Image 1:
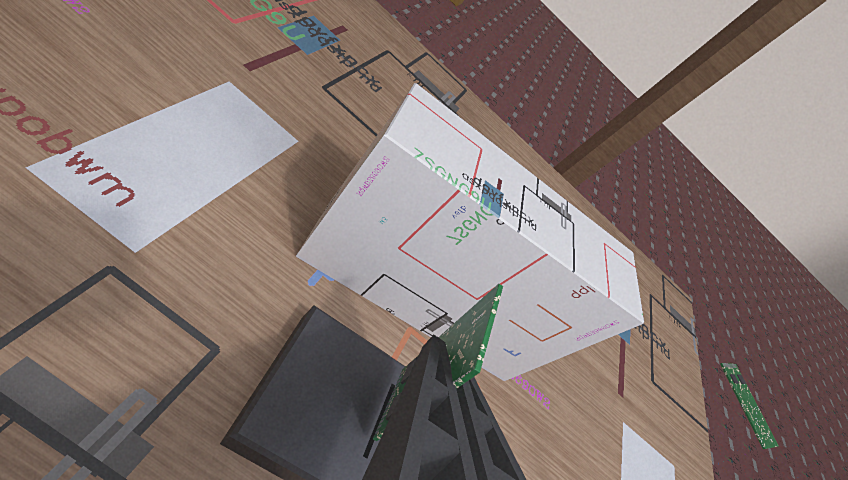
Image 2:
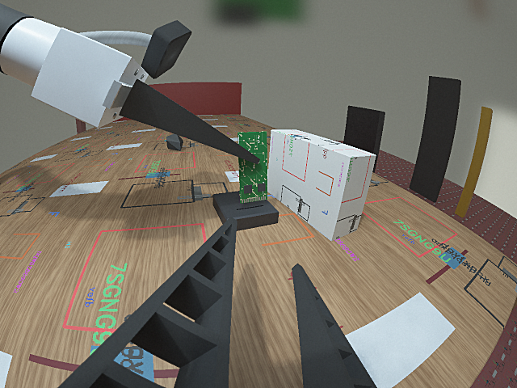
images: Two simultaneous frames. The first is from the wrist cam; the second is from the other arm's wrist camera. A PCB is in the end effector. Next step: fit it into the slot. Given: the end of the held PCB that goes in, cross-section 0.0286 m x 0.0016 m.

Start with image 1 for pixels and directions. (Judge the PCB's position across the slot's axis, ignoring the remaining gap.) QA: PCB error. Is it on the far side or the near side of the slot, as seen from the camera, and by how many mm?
Far side, 2.6 mm
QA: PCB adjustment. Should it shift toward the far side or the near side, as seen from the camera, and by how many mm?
Near side, 2.6 mm
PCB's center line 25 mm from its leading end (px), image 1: [418, 380]
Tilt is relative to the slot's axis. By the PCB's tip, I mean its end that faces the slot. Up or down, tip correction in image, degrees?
Up 5°
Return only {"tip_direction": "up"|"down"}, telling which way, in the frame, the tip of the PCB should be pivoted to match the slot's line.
{"tip_direction": "up"}
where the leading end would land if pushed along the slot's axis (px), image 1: [382, 406]
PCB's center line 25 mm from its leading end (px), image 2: [253, 176]
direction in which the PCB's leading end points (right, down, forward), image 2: [0.02, 0.95, 0.30]
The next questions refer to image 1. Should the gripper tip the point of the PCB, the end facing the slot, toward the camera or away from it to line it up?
Toward the camera
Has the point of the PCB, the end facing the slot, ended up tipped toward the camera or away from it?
Away from it
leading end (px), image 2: [253, 201]
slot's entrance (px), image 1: [380, 418]
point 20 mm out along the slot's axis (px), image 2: [250, 189]
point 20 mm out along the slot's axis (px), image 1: [408, 405]
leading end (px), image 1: [390, 403]
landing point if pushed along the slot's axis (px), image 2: [253, 206]
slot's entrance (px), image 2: [250, 207]
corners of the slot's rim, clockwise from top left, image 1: [391, 383], [395, 385], [367, 459], [362, 456]
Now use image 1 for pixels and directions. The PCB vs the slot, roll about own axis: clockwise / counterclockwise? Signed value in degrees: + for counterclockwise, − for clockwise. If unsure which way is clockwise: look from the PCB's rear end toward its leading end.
-2
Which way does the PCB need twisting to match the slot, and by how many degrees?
Counterclockwise, 2°
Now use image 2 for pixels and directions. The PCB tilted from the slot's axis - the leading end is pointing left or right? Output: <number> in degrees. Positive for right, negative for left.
4
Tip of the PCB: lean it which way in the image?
Left
